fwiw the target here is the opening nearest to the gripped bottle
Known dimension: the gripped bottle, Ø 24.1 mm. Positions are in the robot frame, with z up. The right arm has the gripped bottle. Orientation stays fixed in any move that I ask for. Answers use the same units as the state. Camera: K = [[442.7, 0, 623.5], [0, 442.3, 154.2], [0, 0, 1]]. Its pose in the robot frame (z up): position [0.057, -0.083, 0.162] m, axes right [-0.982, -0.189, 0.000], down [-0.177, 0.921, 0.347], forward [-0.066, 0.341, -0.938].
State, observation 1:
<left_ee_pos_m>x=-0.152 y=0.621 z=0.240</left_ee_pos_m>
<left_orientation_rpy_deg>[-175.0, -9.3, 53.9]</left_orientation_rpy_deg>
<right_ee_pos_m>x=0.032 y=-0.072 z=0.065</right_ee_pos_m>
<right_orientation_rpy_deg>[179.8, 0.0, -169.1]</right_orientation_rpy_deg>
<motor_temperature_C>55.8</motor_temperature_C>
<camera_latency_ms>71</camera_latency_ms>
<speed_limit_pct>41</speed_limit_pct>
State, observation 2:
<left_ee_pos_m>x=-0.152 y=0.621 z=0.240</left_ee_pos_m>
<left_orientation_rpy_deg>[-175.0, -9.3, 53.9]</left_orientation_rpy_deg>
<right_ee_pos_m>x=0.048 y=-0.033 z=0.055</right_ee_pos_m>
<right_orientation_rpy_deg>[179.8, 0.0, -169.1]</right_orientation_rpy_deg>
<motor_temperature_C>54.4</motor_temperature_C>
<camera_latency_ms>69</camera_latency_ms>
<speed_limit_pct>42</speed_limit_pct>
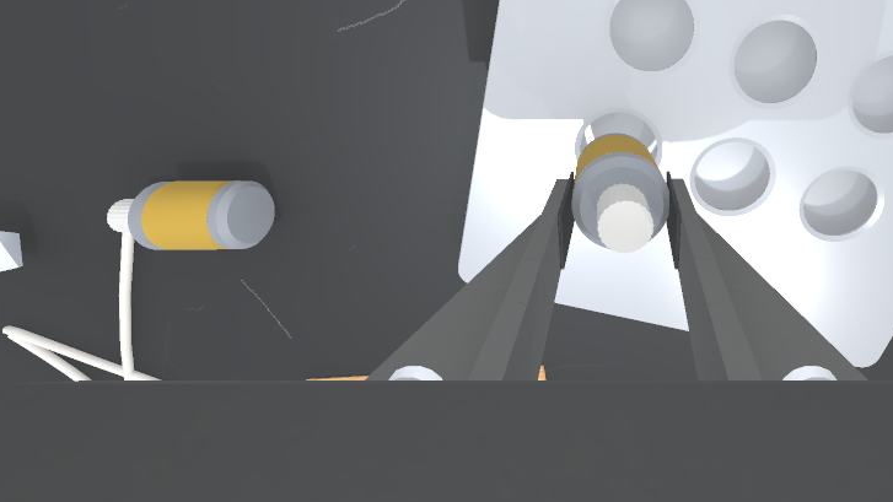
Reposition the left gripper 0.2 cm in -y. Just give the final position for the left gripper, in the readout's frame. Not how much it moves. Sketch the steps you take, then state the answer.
Now at x=-0.152 y=0.621 z=0.240
Move by x=0.000 y=-0.002 z=0.000
x: -0.152 + 0.000 = -0.152
y: 0.621 - 0.002 = 0.619
z: 0.240 + 0.000 = 0.240
Final answer: x=-0.152 y=0.619 z=0.240

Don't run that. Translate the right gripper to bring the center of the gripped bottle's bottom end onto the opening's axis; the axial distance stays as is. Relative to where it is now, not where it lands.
x=-0.001 y=-0.002 z=0.000

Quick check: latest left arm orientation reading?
[-175.0, -9.3, 53.9]
